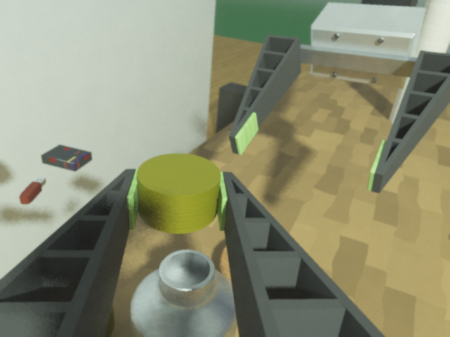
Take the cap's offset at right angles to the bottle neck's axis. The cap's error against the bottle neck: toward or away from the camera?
Toward
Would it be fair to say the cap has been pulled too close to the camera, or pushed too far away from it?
pulled
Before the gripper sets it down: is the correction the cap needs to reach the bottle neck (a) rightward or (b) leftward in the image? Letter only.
a
